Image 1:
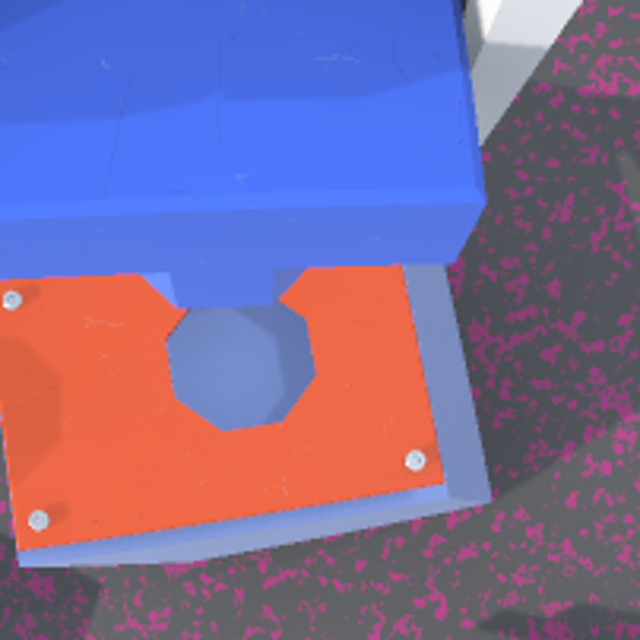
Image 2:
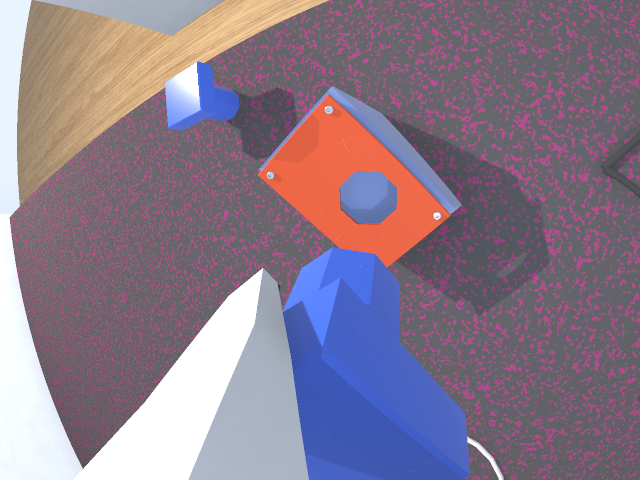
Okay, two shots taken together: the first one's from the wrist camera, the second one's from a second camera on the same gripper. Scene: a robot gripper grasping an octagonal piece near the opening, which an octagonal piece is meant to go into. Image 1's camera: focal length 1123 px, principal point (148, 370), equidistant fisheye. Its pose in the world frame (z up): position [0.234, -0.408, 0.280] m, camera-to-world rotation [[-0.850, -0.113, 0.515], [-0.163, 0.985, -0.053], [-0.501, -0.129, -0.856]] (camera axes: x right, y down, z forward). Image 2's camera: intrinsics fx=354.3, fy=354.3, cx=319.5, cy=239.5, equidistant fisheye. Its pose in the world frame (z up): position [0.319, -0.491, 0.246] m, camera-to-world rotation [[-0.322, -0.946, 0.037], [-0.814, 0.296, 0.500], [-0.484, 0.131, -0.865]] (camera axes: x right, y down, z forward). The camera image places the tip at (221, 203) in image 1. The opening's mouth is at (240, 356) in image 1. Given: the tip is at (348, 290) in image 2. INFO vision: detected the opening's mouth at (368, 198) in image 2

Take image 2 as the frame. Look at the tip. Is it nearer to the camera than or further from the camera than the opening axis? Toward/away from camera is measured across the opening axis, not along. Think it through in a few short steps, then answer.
Image 2: tip at (348, 290), opening at (368, 198)
Image 1: tip at (221, 203), opening at (240, 356)
Let g be the gap along the axis, d the offset away from image 2's camera, and s the offset to the right in image 2
s ≈ -0.7 mm
In image 2 it looks 28.7 mm out along the axis: 0.35 g + 0.94 d = 28.7
In image 1 it looks 20.7 mm out along the axis: 0.23 g - 0.72 d + 0.65 s = 20.7
Solving: g = 86.6 mm, d = -1.7 mm
Answer: Nearer
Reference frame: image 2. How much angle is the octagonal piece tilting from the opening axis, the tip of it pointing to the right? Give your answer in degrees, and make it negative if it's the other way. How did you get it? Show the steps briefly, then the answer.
Tip at (348, 290)
50 mm back along its center line: (317, 428)
If it were straight, that would be at (317, 428)
The difference has a component of 0.0 px to the right
At about 4.92 px/mm, that's 0.0 / 4.92 = 0.0 mm
Its tail end leans asin(0.0 / 50) = 0° that way
Answer: 0
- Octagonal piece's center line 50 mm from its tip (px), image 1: (206, 14)
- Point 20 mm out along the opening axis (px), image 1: (239, 332)
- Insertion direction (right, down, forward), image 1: [0.09, 0.22, 0.97]
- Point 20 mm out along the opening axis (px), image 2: (365, 213)
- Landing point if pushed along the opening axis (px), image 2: (367, 195)
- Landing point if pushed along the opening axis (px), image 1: (232, 352)
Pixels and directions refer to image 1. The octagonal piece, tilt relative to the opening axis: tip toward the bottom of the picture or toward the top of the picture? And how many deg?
0°
